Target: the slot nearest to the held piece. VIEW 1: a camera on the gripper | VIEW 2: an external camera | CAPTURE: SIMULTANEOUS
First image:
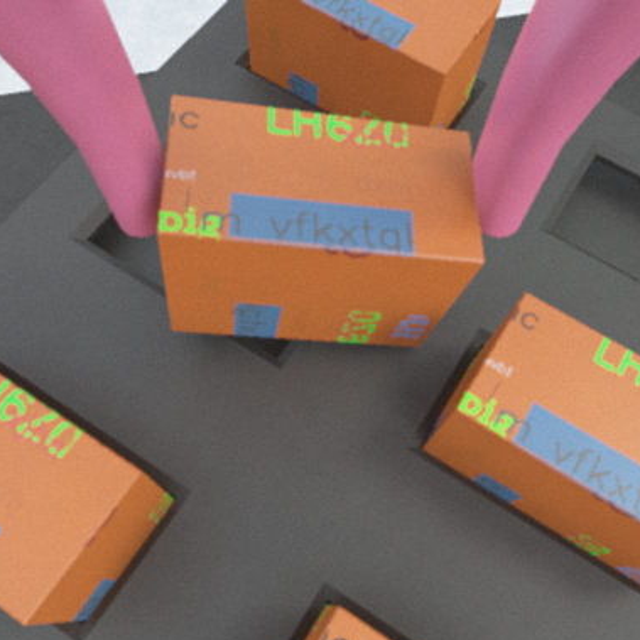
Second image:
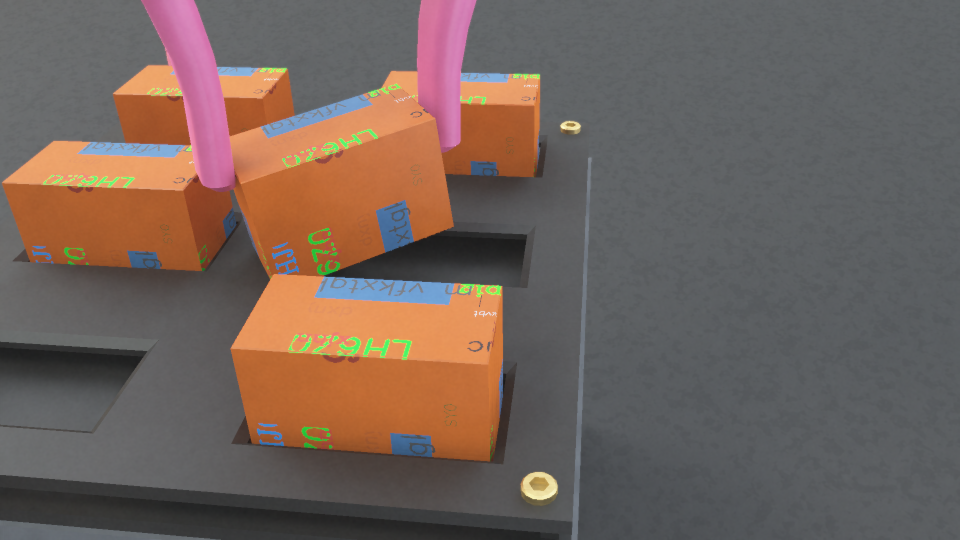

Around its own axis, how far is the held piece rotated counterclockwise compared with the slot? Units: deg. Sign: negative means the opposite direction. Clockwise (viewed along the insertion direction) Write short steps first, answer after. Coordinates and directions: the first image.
Across its leading end, its midline runs from (177, 273) to (414, 292)
Matched to the slot, that would run from (201, 218) to (399, 348)
So it's rolled about 33° counterclockwise
=> 33
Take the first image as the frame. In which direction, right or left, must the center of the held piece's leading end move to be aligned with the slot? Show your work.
Leading end at (299, 283), slot at (215, 247)
Gap along the axis ≈ 3.2 mm
Pushed straight in, it lands at (299, 292)
Its miss has a component of 78.7 px right
Scale that way ≈ 5.52 px/mm
Offset = 78.7 / 5.52 = 14.3 mm
=> Left
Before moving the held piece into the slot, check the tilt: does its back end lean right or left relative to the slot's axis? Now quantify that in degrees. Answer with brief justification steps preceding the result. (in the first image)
Leading end at (299, 283)
20 mm back along its center line: (318, 212)
If it were straight, that would be at (301, 213)
The difference has a component of 16.6 px right
At about 6.93 px/mm, that's 16.6 / 6.93 = 2.4 mm
Its back end leans asin(2.4 / 20) = 7° that way, so its leading end points left
=> Right, 7°
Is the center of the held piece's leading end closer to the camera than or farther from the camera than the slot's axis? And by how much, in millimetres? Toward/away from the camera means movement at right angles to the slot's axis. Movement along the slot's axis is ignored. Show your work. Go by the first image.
The first image: leading end at (299, 283), slot at (215, 247)
The second image: leading end at (352, 236), slot at (430, 250)
Let g be the gap along the axis, d the offset away from the first image's camera, and s the offset to the right in the first image
s ≈ 14.3 mm
In the first image it looks -8.4 mm out along the axis: 0.55 g + 0.83 d - 0.09 s = -8.4
In the second image it looks 4.1 mm out along the axis: 0.85 g - 0.46 d - 0.25 s = 4.1
Solving: g = 3.2 mm, d = -10.7 mm
=> Closer, 10.7 mm
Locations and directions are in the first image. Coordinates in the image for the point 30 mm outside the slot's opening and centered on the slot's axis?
(189, 125)
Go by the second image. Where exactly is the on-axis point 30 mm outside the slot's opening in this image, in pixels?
(422, 129)
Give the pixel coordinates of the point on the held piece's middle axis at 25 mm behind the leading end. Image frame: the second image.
(327, 140)
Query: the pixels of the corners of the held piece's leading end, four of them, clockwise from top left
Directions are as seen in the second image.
(252, 245), (417, 186), (454, 227), (277, 294)
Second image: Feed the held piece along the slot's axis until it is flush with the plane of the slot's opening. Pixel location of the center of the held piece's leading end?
(353, 248)
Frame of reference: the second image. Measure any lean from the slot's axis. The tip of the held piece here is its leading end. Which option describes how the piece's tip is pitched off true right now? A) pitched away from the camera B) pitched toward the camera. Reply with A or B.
A
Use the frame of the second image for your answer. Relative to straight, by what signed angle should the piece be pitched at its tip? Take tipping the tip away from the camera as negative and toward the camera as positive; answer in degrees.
+3°
